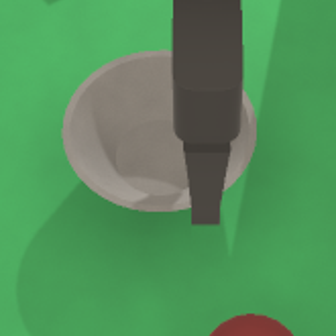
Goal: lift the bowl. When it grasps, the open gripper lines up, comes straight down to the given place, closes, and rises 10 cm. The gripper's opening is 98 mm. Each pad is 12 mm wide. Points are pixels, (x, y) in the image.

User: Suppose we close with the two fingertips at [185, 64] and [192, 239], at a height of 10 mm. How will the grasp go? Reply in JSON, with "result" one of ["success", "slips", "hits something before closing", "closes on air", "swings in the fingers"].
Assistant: {"result": "success"}
